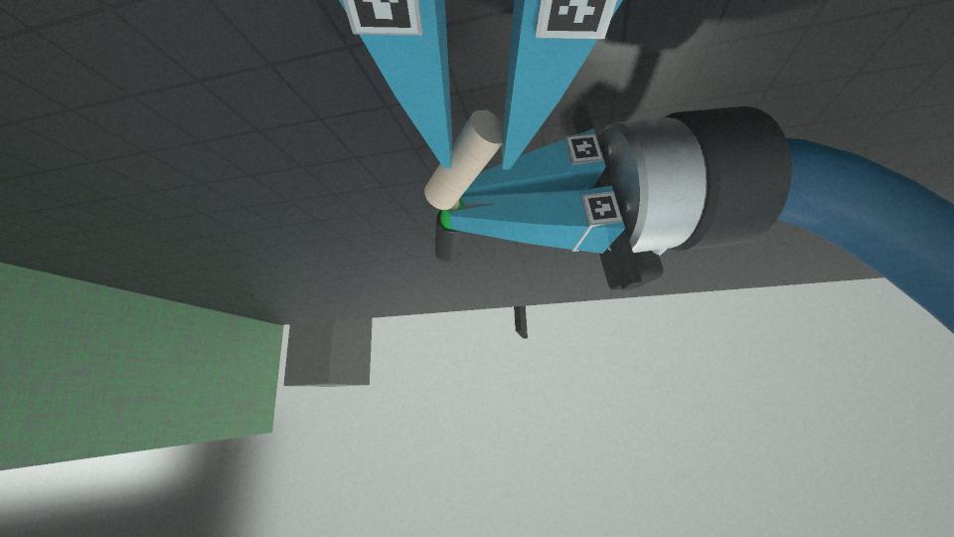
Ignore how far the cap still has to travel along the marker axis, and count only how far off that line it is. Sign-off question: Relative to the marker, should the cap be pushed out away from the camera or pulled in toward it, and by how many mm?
Out away from the camera, 4 mm

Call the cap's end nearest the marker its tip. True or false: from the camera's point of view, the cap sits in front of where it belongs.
True

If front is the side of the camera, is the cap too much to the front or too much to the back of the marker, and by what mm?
Too much to the front, 4 mm.

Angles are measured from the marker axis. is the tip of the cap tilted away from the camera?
no

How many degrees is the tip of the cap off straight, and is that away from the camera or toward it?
8°, toward the camera

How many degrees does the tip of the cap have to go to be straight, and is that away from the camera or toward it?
8°, away from the camera

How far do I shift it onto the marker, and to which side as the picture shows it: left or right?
7 mm to the right

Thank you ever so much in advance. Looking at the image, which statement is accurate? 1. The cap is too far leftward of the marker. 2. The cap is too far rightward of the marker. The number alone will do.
1

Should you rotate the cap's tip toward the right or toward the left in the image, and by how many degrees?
Toward the right, 21°

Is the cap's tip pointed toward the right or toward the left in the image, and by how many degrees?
Toward the left, 21°
